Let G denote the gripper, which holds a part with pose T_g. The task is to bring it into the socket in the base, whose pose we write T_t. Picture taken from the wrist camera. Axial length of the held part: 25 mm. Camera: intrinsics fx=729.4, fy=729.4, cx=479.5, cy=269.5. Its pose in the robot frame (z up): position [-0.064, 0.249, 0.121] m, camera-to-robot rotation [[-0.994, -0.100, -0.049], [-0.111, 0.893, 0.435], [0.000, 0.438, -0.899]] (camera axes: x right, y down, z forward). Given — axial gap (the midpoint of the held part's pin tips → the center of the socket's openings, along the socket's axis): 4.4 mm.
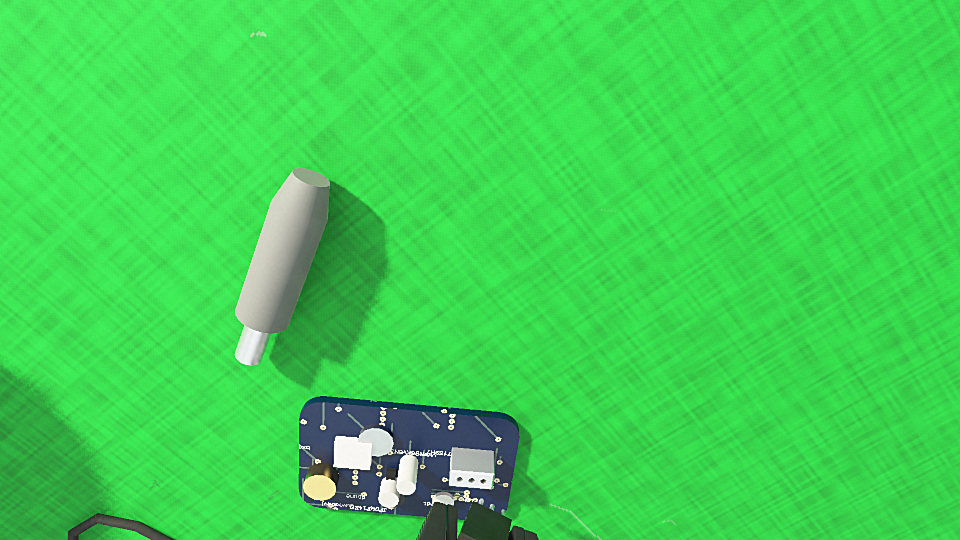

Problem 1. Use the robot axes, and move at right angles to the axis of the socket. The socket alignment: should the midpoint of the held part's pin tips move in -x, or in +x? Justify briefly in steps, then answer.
Move right ≈ -4.4 mm, along [-0.99, -0.11, 0.00]
Move away from the camera ≈ -2.9 mm, along [-0.11, 0.99, 0.00]
x: -4.4 × -0.99 + -2.9 × -0.11 = 4.7 mm
Final answer: +x
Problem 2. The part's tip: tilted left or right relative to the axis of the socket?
right
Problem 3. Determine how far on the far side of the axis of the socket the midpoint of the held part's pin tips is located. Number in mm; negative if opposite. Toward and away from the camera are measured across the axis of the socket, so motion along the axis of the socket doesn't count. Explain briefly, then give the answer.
Tip at (492, 506), socket at (471, 481)
Gap along the axis ≈ 4.4 mm
Pushed straight in, it lands at (492, 491)
Its miss has a component of 10.3 px away from the camera
Scale that way ≈ 3.56 px/mm
Offset = 10.3 / 3.56 = 2.9 mm
Final answer: 2.9
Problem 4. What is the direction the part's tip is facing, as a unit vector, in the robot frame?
[-0.16, 0.41, -0.90]
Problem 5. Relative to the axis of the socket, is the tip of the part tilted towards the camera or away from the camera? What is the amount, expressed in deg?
away, 25 degrees
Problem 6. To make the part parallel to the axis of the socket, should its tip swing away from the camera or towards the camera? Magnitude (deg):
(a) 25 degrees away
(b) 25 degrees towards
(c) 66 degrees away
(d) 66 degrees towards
b
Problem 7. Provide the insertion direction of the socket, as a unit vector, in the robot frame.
[0.00, 0.00, -1.00]
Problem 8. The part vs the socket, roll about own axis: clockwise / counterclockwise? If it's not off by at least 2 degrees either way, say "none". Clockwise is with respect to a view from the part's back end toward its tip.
clockwise
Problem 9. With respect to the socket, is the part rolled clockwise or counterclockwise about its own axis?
clockwise
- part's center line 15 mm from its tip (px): (484, 532)
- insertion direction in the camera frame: [0.00, -0.44, 0.90]
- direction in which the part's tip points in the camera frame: [0.11, -0.01, 0.99]
